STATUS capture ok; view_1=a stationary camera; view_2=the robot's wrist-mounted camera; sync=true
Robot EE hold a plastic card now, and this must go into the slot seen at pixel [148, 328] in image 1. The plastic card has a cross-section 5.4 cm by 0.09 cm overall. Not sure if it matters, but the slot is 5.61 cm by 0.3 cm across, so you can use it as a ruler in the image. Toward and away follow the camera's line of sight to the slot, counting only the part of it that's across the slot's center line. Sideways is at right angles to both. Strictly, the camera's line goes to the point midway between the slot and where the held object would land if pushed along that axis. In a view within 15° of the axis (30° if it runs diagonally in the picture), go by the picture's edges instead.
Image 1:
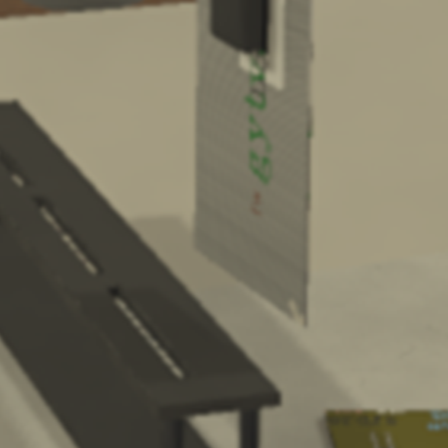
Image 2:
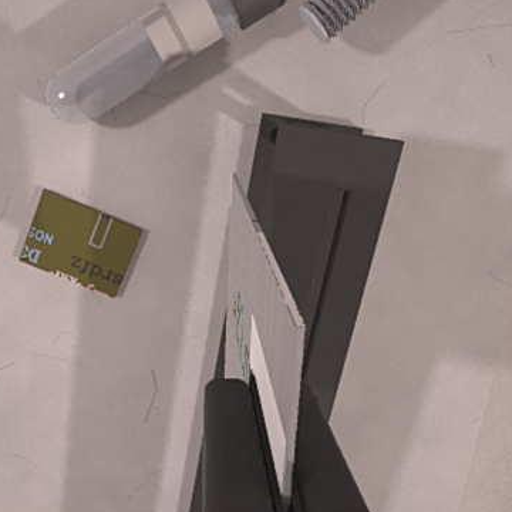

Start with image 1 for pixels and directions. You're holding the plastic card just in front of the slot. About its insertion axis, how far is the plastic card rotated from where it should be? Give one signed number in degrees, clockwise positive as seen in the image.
-8°
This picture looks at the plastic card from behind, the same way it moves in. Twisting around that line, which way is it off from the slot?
Counterclockwise.
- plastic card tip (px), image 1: (248, 286)
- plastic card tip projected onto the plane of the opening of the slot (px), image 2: (226, 275)
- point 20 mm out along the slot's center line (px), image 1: (149, 249)
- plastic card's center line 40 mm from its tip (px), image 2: (243, 364)
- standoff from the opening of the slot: 9.3 mm
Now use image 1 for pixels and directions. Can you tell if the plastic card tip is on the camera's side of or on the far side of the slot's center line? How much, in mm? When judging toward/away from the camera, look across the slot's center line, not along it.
far side, 4.9 mm
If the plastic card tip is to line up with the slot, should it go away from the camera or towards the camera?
towards
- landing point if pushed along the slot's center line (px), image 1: (248, 323)
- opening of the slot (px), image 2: (316, 300)
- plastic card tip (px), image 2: (229, 288)
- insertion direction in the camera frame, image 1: [0.02, 0.98, 0.22]
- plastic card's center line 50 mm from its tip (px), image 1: (251, 84)
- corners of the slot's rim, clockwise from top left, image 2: (336, 190), (348, 192), (298, 397), (287, 395)
